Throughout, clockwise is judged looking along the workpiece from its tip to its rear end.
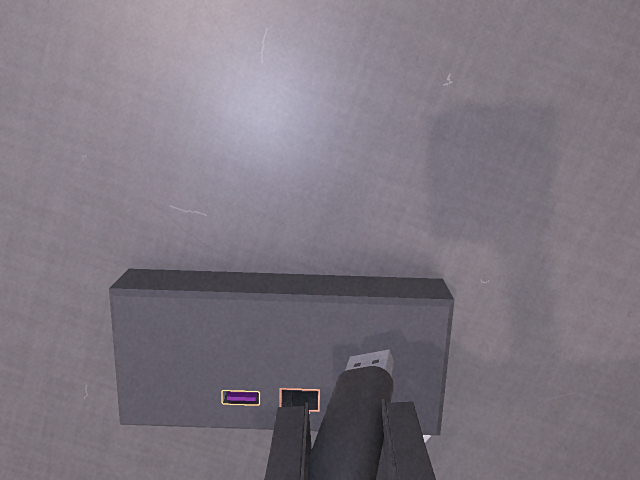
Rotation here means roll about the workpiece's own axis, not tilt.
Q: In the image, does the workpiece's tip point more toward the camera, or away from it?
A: away
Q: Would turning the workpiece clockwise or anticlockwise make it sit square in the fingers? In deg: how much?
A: anticlockwise, 16.0°
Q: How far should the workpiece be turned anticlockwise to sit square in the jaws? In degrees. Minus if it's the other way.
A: 16.0
